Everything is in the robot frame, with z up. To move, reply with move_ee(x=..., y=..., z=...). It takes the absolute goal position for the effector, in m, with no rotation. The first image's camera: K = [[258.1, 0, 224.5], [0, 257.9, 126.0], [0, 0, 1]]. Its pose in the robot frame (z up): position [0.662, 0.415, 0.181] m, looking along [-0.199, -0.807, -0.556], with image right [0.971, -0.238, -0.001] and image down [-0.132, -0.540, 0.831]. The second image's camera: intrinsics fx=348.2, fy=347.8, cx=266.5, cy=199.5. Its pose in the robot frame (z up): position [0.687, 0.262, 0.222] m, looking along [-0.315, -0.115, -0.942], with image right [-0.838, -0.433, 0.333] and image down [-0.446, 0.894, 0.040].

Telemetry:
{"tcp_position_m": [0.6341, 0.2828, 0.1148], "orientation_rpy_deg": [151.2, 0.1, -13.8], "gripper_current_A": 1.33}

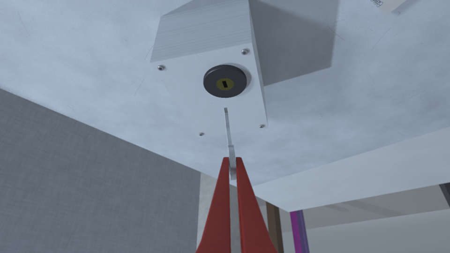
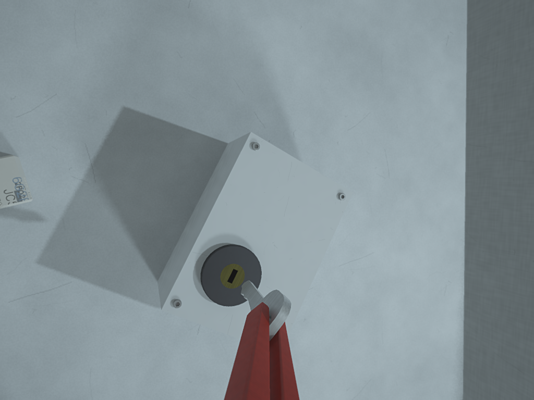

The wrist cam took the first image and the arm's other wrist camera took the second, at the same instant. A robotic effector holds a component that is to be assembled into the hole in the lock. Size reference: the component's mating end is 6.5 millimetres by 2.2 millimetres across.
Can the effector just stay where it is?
move_ee(x=0.6341, y=0.2828, z=0.1148)
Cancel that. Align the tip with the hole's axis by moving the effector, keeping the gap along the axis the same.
move_ee(x=0.6340, y=0.2838, z=0.1148)
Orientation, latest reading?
[151.2, 0.1, -13.8]
